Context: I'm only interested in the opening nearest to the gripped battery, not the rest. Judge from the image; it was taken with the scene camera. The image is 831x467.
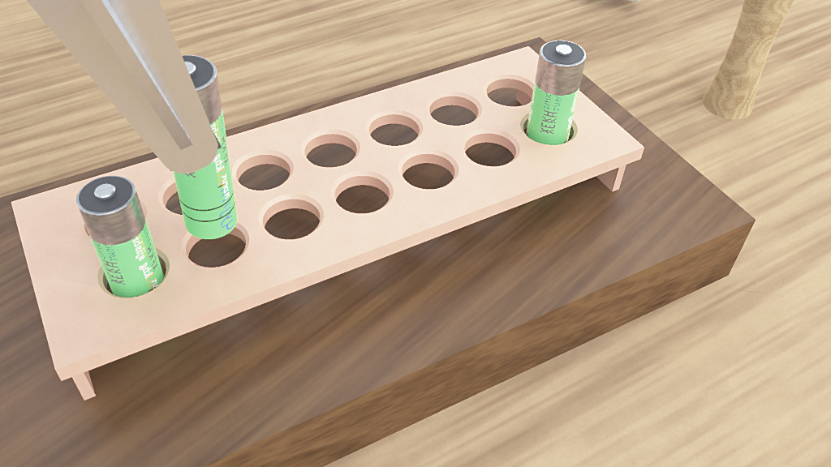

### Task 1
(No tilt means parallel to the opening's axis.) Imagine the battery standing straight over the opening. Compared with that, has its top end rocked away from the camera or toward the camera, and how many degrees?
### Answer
Toward the camera, 2 degrees.
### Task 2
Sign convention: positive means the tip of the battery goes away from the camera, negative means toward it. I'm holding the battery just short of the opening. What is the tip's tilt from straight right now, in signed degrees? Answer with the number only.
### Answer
2
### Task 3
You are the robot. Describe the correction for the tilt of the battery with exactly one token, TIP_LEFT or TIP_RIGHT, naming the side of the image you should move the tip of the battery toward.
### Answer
TIP_RIGHT
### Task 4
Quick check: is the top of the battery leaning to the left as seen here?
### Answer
No.
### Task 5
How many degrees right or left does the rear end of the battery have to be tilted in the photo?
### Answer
2° left.
